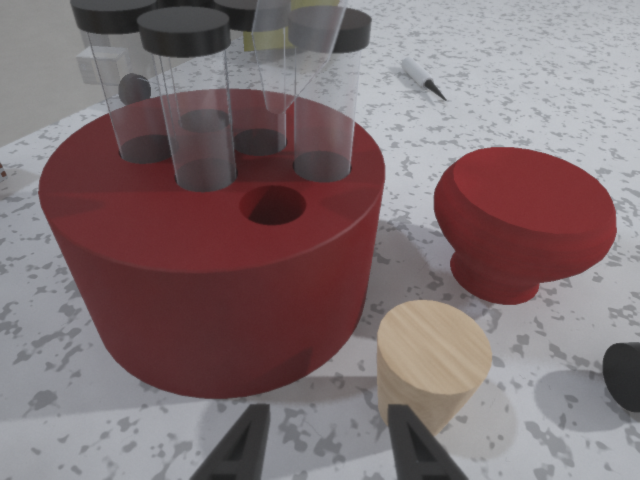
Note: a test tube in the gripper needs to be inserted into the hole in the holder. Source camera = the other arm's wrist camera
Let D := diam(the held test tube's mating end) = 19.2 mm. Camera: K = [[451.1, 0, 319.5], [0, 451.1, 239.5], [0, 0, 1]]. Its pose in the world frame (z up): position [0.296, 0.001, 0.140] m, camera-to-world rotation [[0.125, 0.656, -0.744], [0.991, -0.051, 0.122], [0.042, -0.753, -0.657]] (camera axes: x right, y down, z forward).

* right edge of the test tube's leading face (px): (284, 111)
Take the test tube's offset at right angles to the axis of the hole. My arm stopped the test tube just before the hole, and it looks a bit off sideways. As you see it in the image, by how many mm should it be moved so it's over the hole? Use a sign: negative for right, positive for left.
+1 mm
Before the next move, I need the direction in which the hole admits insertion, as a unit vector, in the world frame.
[0.00, 0.00, -1.00]
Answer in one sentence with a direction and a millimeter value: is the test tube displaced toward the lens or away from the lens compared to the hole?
It is displaced 1 mm away from the lens.
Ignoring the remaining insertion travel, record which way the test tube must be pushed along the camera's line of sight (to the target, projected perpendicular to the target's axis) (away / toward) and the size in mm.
Toward, 1 mm
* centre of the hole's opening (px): (272, 204)
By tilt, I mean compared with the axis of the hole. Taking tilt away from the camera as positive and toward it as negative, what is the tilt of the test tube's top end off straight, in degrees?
-4°
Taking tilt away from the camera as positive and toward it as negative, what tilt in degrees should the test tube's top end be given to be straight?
+4°
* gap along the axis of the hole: 30 mm
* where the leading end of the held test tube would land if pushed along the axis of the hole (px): (277, 201)
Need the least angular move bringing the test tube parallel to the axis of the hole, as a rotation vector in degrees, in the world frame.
[14, -4, 0]
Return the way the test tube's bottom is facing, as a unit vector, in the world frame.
[-0.07, -0.24, -0.97]
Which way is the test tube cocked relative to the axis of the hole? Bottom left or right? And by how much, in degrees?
left, 14°
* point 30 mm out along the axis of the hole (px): (269, 111)
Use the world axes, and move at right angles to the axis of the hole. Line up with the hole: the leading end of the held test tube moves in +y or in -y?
-y
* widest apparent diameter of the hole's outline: 67 px
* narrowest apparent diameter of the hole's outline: 40 px
